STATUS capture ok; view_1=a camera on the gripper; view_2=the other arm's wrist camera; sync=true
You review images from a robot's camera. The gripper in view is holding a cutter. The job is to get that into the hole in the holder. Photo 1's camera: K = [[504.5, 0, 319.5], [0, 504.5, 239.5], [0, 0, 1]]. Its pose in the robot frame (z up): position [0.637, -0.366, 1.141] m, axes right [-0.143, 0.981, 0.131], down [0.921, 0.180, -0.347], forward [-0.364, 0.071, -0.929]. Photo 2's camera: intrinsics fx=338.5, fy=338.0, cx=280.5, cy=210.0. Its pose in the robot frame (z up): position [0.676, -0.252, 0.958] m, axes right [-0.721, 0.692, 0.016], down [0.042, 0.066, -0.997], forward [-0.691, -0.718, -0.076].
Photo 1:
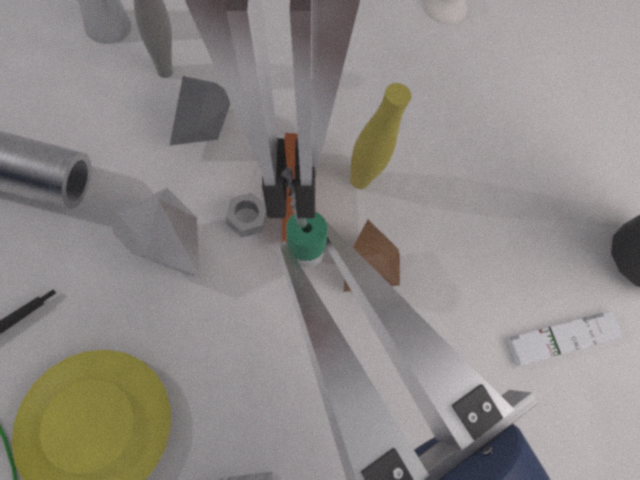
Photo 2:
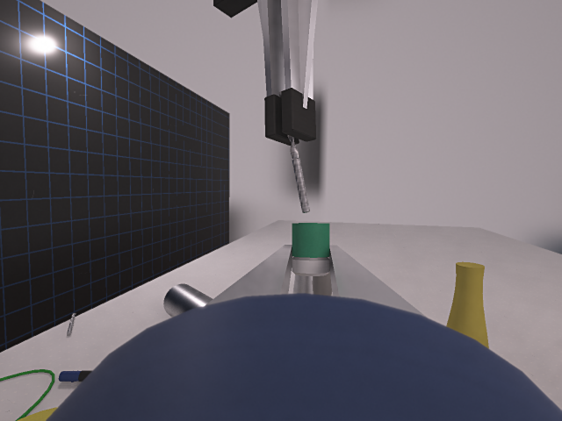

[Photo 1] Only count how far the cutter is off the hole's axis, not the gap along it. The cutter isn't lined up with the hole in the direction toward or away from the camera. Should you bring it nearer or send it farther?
Farther
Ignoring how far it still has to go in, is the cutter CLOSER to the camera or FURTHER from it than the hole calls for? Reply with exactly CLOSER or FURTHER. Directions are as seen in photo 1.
CLOSER
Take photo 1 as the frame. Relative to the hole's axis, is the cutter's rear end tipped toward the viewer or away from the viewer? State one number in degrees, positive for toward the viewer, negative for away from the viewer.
12
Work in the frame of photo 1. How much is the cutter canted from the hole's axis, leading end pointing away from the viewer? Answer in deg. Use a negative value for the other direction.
12
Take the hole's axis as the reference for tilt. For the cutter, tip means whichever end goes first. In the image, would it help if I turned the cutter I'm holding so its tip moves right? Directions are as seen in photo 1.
No
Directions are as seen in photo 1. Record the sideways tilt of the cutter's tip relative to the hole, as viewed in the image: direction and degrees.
Right, 5°
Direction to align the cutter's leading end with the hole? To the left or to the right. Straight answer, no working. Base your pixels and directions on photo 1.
right
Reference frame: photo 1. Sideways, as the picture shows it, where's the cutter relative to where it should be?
Too far left
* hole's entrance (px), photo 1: [306, 227]
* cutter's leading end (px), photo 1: [302, 223]
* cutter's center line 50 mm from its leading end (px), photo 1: [289, 180]
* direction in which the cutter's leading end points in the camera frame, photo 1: [0.05, 0.25, 0.97]
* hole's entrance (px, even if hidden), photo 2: [310, 223]
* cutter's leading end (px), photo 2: [306, 212]
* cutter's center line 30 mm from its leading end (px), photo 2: [294, 150]
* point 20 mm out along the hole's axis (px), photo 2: [310, 181]
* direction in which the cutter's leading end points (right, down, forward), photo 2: [0.20, 0.98, 0.05]
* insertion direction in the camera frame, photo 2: [-0.01, 1.00, -0.06]
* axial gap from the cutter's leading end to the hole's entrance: 5.2 mm
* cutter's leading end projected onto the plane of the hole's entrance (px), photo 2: [306, 223]
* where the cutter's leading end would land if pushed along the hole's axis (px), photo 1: [302, 229]
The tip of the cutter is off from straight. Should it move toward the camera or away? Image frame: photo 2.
toward
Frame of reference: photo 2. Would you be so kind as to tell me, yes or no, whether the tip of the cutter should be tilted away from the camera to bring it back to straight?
No
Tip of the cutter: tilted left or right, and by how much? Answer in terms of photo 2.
Right by 11°
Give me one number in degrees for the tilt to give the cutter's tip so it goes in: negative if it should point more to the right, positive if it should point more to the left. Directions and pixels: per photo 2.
+11°
